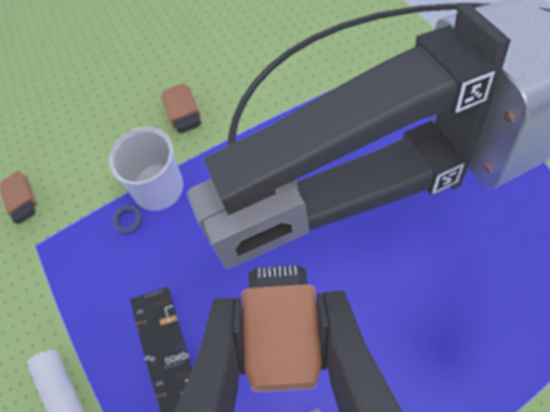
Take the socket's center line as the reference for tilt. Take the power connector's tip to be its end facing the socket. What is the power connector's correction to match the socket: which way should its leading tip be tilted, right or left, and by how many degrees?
Left, 20 degrees
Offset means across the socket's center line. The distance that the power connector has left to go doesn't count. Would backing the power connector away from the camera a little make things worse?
Yes
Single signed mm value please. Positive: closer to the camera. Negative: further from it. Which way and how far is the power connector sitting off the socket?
-9.7
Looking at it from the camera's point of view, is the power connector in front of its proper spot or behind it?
behind
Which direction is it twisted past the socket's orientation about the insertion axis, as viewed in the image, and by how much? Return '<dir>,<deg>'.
clockwise,6
